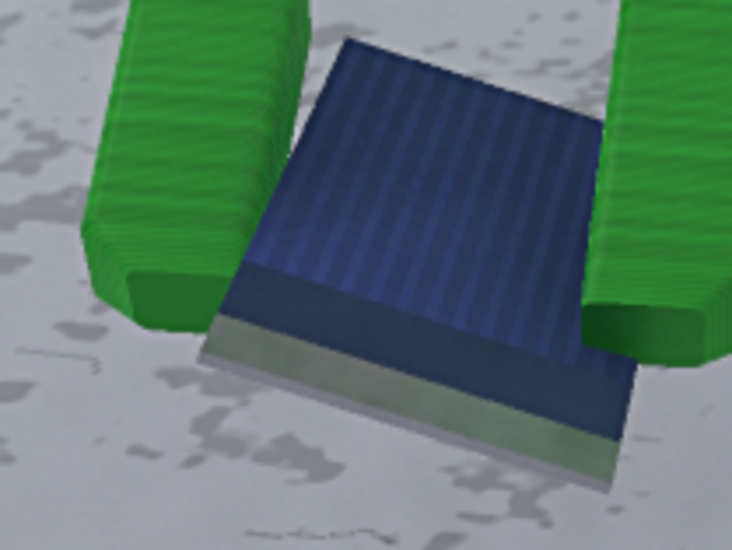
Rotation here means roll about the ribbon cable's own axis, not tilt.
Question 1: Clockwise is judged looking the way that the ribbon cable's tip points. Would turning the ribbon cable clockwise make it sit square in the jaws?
Yes
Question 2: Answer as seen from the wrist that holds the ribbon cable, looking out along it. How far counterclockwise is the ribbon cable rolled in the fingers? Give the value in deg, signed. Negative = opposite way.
15
